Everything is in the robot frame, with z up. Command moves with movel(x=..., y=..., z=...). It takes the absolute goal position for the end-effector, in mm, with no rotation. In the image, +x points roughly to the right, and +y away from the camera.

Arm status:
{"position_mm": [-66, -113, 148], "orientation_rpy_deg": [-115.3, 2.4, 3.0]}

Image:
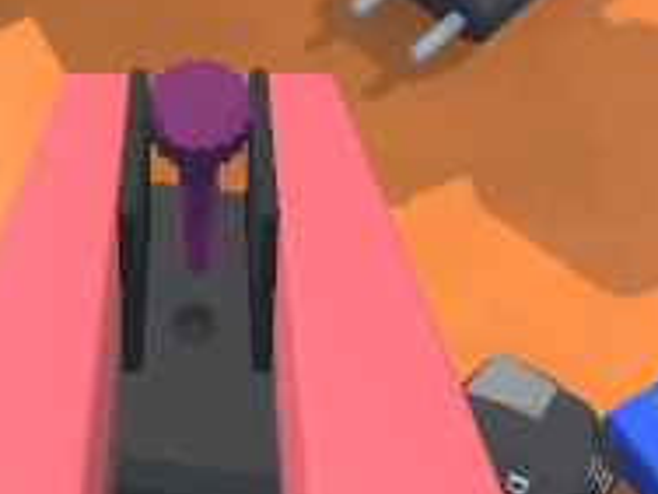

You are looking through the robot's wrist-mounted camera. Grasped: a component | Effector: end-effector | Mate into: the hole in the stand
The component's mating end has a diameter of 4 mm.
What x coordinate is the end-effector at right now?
-66
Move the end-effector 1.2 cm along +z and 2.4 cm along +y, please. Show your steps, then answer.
Now at [-66, -113, 148]
Move by [0, 24, 12]
x: -66 + 0 = -66
y: -113 + 24 = -89
z: 148 + 12 = 160
Final answer: movel(x=-66, y=-89, z=160)
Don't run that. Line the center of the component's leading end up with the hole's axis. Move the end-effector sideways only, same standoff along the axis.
movel(x=-67, y=-113, z=148)
